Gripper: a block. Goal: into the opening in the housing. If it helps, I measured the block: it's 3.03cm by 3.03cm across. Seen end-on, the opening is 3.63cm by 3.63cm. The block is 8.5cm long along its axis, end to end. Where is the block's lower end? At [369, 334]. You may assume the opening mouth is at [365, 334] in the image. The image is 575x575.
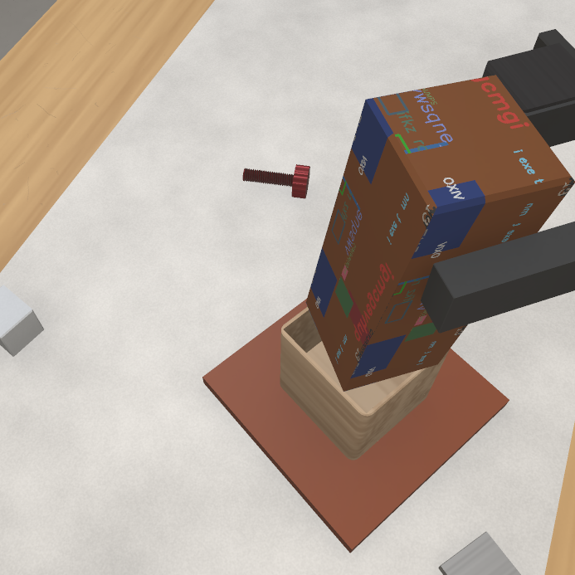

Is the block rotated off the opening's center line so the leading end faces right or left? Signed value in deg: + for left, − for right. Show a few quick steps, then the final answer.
Leading end at [369, 334]
50 mm back along its center line: [417, 239]
If it were straight, that would be at [395, 234]
The difference has a component of 22.8 px right
At about 4.3 px/mm, that's 22.8 / 4.3 = 5.3 mm
Its tail end leans asin(5.3 / 50) = 6° that way, so its leading end points left
Answer: 6
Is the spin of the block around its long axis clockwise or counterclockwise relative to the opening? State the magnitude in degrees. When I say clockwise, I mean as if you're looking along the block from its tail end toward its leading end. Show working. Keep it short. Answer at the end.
Across its leading end, its midline runs from [351, 295] to [389, 376]
Matched to the opening, that would run from [337, 301] to [403, 368]
So it's rolled about 21° clockwise
Answer: Clockwise, 21°
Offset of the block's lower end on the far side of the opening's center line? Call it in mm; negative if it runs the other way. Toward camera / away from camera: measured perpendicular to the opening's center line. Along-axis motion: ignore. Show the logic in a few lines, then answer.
Leading end at [369, 334], opening at [365, 334]
Gap along the axis ≈ 4.6 mm
Pushed straight in, it lands at [367, 341]
Its miss has a component of 5.8 px to the near side
Scale that way ≈ 2.83 px/mm
Offset = 5.8 / 2.83 = 2.0 mm
Answer: -2.0
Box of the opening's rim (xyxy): [283, 266, 450, 413]
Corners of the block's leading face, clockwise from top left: [309, 306], [392, 284], [432, 363], [344, 389]
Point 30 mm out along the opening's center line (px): [378, 282]
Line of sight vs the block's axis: 30°
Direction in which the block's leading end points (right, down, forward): [-0.06, 0.54, 0.84]
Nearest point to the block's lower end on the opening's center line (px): [367, 327]
